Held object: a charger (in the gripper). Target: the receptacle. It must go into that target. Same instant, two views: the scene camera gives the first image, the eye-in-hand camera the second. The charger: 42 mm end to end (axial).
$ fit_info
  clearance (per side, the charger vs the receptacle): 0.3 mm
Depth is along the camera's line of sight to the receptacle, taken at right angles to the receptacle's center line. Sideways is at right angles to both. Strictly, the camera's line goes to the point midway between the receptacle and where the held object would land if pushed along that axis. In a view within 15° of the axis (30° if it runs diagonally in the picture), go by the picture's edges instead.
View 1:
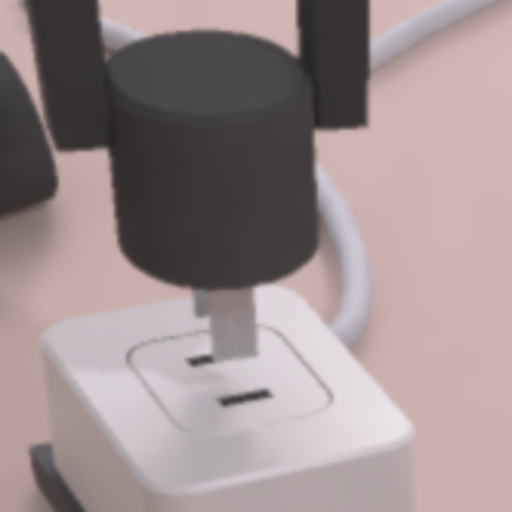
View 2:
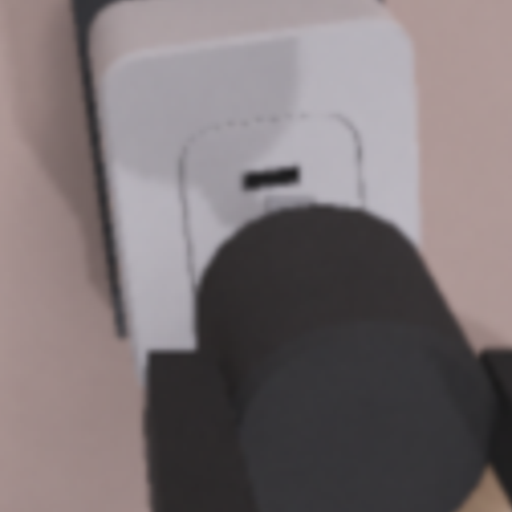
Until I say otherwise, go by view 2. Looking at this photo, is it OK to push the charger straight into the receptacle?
Not yet. Turn the charger 8.5° counterclockwise, as seen from its rear end. Then guide it straight in.
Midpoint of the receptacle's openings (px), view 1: (229, 377)
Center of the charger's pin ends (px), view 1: (225, 336)
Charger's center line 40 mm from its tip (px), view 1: (207, 84)
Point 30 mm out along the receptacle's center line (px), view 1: (216, 192)
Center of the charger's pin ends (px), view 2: (284, 243)
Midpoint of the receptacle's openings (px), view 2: (274, 221)
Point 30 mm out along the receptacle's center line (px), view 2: (324, 340)
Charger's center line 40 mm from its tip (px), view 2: (357, 436)
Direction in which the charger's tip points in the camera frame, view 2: [-0.01, -0.41, 0.91]
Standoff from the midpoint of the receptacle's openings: 6.8 mm
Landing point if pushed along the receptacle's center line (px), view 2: (274, 219)
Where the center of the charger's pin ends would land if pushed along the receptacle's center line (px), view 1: (228, 377)
